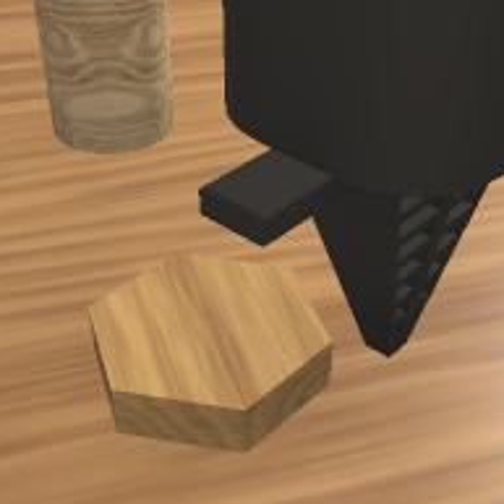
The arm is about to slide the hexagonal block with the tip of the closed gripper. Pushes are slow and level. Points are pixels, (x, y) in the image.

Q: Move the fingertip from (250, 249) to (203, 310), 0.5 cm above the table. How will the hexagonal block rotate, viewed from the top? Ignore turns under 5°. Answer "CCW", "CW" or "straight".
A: CCW
